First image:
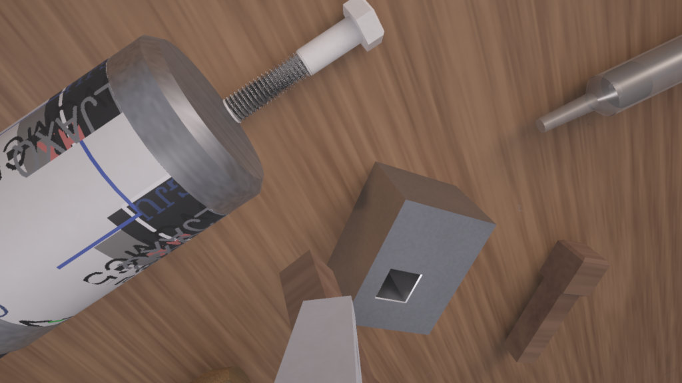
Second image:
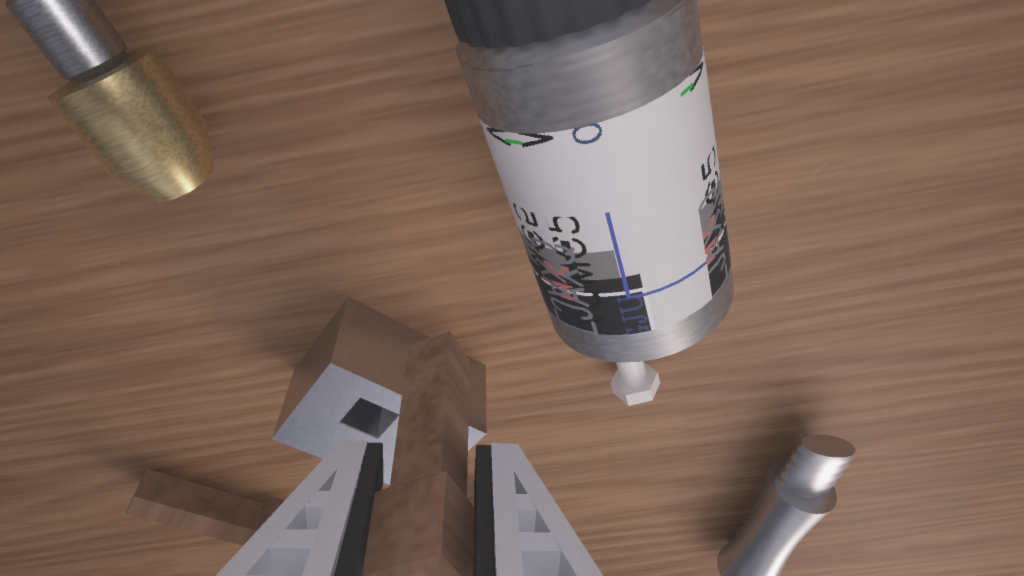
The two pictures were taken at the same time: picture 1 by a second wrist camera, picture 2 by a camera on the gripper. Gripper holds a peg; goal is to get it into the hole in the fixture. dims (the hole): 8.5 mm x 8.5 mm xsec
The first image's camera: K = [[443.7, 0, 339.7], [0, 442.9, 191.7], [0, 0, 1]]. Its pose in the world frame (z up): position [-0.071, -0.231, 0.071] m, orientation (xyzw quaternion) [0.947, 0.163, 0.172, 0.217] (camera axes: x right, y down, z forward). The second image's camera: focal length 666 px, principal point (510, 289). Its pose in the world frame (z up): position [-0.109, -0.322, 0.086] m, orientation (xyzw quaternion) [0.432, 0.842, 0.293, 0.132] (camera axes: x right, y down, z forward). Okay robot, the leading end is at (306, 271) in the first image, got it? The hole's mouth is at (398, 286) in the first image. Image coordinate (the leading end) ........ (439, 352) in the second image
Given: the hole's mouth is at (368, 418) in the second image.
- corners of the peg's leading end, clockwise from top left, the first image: (278, 272), (309, 248), (332, 270), (302, 292)
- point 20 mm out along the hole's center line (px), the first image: (435, 350)
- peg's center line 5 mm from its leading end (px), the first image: (310, 286)
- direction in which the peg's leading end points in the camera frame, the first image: [-0.25, -0.47, 0.85]
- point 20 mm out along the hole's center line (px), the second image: (353, 505)
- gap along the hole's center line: 2.1 mm
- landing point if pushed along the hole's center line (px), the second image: (440, 344)
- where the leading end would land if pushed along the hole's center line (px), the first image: (304, 265)

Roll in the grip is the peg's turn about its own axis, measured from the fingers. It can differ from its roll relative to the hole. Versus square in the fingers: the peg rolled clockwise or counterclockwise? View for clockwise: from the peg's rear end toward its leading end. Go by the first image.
counterclockwise

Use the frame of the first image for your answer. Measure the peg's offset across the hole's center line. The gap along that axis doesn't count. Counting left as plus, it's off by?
17.6 mm

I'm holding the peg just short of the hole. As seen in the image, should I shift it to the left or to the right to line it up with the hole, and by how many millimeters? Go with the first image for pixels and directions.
To the right, 17.6 mm

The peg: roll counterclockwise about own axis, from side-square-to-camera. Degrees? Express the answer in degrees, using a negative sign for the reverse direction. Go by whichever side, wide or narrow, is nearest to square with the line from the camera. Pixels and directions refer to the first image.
25

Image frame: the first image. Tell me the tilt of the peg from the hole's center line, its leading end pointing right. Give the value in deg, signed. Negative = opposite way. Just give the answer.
0

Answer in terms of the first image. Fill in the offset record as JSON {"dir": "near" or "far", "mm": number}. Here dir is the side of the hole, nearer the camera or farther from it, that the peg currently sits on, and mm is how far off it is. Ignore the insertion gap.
{"dir": "near", "mm": 17.7}

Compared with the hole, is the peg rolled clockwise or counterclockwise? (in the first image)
clockwise
